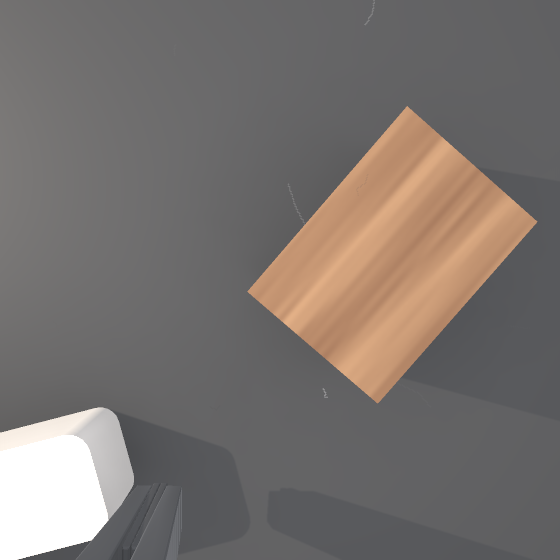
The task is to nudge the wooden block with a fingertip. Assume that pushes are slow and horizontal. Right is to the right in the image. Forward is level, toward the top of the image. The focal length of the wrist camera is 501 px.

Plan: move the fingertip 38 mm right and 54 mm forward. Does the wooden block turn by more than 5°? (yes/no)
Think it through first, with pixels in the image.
The push goes from [161, 503] to [322, 272].
In the image, it goes mostly up.
The center of mass is at [373, 257].
The push's line passes left of the center of mass.
Pushing up, left of the center of mass, turns it clockwise.
Answer: yes

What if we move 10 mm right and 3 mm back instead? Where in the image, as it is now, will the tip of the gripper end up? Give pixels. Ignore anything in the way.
[203, 514]
